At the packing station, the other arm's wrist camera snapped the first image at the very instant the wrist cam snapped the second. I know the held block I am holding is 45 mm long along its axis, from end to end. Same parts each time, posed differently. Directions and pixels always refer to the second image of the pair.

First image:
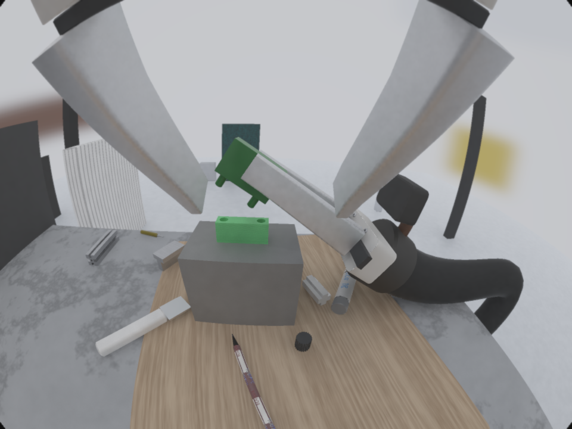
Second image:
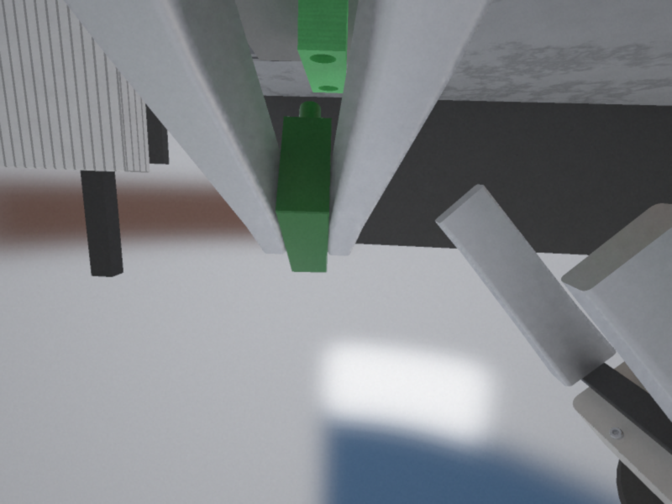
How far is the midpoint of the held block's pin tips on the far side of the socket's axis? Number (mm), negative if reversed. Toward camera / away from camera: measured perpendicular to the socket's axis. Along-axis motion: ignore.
8.2

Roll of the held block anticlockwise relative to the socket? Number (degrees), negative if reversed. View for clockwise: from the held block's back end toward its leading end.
-2.5
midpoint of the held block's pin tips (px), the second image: [311, 141]
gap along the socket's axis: 21.3 mm

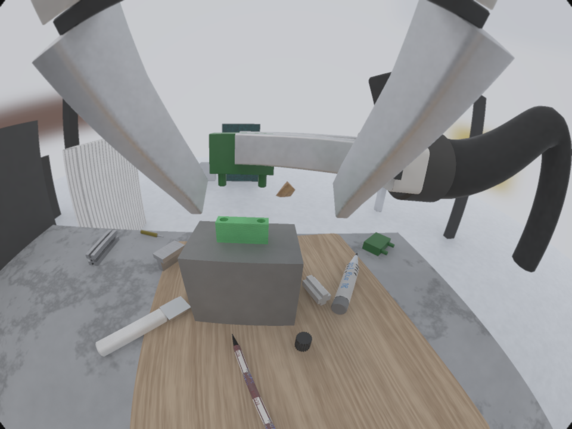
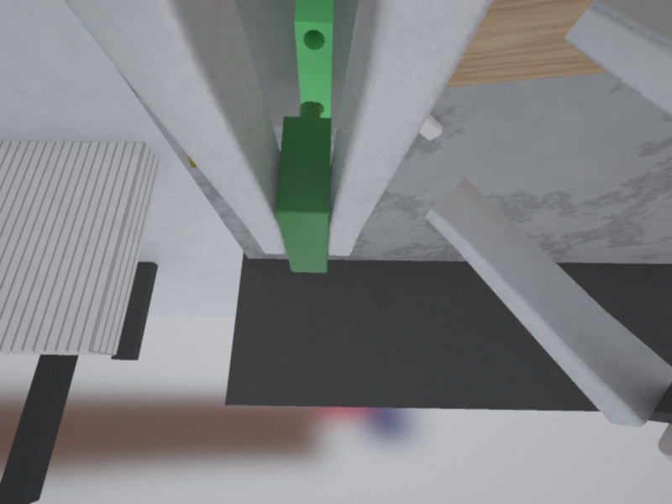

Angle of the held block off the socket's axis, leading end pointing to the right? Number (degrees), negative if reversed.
0.0

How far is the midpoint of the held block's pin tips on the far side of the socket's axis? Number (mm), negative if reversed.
0.0

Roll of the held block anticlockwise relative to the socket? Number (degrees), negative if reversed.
0.0
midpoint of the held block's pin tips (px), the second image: [311, 141]
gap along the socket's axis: 32.2 mm

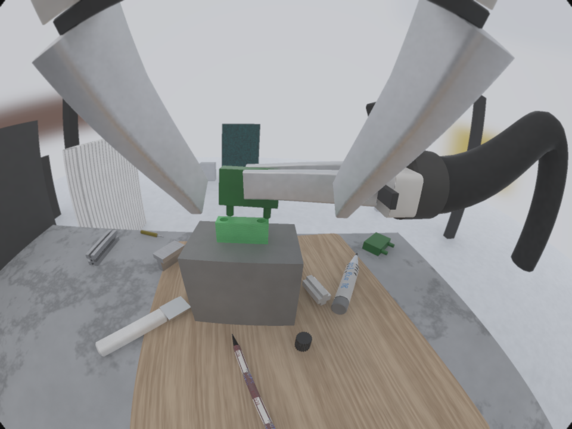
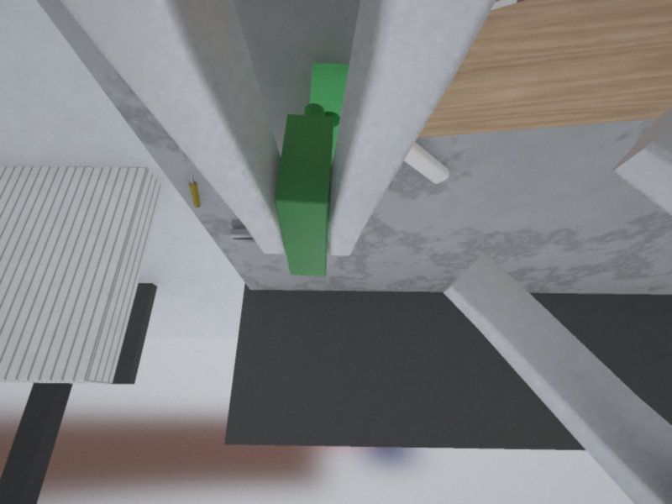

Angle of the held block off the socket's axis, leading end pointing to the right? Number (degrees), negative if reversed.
2.2

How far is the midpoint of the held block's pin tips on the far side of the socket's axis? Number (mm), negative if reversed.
-4.8

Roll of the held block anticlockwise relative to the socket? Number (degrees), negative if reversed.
0.0
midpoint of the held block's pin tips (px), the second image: [315, 145]
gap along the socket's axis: 1.5 mm
